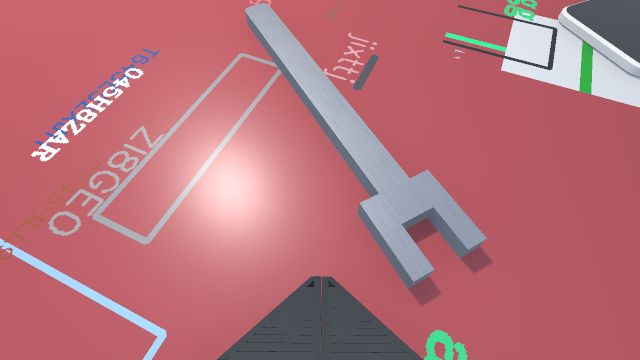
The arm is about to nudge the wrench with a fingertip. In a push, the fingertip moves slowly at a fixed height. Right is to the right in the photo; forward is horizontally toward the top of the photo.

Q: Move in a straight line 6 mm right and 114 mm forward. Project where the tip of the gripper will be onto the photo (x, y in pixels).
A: (331, 87)

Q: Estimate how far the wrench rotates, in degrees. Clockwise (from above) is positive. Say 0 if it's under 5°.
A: 0
